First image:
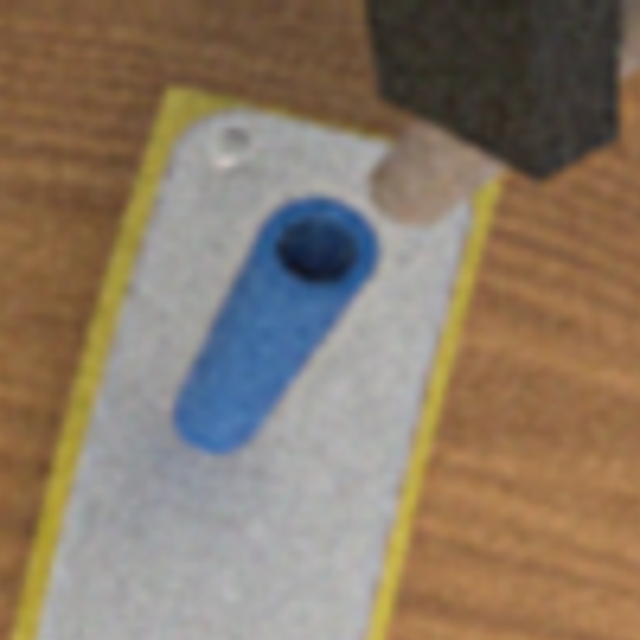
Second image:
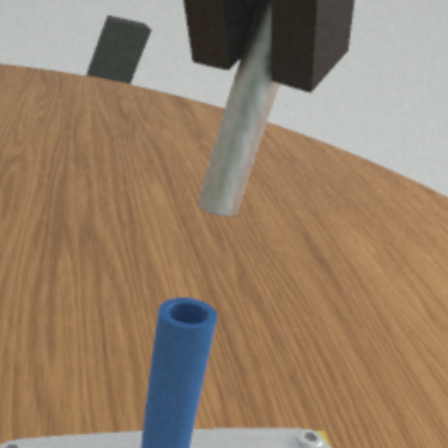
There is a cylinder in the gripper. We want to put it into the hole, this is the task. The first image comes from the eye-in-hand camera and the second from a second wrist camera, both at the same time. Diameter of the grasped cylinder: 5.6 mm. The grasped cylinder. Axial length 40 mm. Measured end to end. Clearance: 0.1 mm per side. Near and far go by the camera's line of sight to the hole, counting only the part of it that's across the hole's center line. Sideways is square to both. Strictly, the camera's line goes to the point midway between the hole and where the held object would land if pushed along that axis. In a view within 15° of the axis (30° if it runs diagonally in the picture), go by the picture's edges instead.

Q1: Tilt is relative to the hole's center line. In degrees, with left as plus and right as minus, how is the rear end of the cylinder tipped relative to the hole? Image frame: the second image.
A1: -3°

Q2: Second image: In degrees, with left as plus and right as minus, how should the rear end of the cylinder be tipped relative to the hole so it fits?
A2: +3°

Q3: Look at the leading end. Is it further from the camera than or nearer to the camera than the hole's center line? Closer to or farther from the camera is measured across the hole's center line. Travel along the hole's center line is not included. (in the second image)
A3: Further

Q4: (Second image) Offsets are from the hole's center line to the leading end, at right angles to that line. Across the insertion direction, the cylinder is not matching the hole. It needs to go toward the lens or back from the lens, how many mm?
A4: Toward the lens, 2.8 mm.

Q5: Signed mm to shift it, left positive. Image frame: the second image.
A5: 1.0 mm

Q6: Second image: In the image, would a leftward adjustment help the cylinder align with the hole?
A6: Yes

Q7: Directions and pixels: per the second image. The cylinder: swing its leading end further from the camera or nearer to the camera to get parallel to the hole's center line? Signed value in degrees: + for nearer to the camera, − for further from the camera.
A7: -4
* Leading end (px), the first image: (410, 189)
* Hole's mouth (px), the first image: (318, 248)
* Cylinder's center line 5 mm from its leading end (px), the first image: (438, 164)
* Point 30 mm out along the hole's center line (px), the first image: (449, 57)
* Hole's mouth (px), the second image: (188, 312)
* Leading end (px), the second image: (217, 210)
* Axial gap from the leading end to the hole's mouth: 16.1 mm
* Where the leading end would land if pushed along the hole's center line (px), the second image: (196, 304)
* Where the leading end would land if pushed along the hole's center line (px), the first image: (346, 277)
